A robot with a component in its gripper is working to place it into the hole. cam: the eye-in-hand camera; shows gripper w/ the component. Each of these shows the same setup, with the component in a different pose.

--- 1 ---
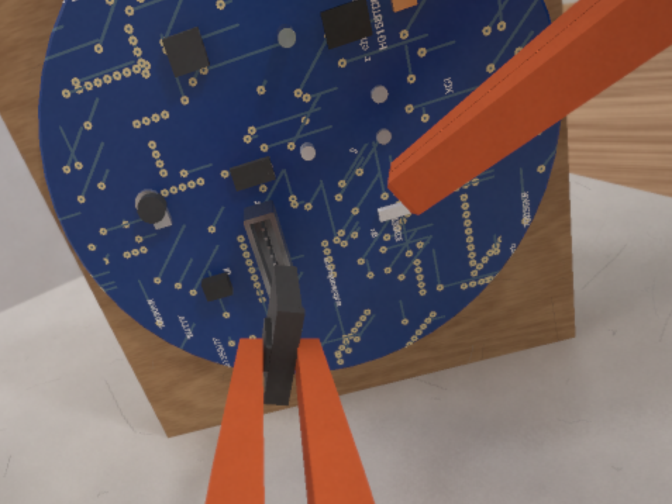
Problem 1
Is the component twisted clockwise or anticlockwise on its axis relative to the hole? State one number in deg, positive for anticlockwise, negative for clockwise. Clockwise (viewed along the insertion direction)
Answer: -23.4
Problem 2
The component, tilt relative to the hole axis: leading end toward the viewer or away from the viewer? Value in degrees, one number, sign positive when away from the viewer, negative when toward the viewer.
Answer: -4.2
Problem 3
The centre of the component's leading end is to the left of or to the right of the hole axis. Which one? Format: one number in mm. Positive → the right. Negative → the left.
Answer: 0.6
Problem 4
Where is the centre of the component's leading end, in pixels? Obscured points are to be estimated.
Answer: [278, 308]
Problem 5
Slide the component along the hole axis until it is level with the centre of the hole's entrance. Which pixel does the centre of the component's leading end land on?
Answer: [276, 273]
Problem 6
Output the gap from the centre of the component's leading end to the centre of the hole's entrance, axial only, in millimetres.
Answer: 18.1

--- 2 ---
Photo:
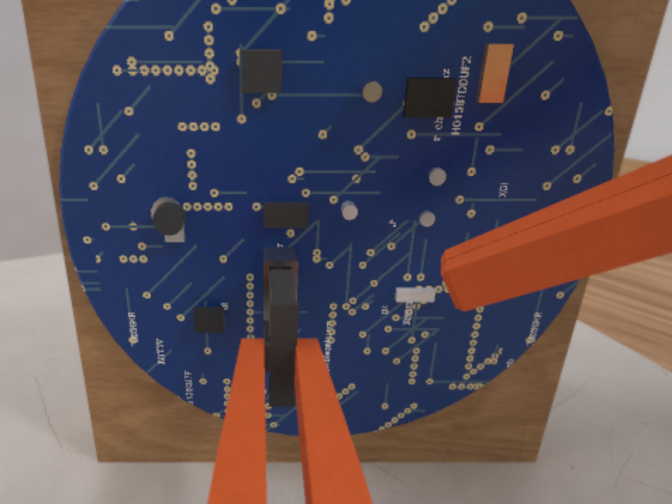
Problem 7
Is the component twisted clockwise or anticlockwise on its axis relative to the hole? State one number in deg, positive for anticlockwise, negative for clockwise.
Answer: 0.0
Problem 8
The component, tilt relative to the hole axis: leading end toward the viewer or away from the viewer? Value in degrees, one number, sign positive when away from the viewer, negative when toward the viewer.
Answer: 0.0
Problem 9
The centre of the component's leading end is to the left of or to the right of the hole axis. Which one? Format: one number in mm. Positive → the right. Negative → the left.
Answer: 0.0
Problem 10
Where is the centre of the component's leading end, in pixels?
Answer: [280, 314]
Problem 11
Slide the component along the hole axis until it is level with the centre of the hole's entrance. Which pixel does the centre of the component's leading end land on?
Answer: [280, 312]
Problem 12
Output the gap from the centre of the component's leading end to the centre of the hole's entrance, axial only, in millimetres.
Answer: 1.2
